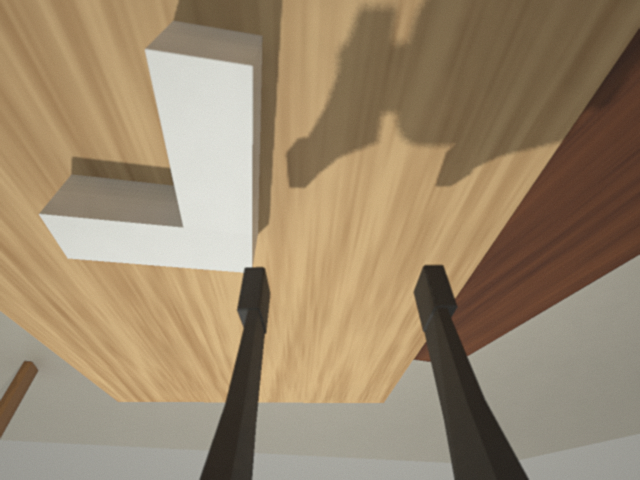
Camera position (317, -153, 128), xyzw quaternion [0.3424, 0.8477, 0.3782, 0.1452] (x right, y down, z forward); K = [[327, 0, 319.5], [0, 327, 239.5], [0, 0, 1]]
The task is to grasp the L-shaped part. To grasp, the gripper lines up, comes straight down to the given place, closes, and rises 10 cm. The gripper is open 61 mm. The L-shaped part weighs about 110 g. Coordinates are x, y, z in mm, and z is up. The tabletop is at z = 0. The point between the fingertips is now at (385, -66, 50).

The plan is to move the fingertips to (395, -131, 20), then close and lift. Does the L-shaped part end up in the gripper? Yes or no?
Yes

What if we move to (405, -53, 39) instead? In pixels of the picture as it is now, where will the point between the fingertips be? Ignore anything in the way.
(327, 288)

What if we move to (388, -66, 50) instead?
(337, 283)
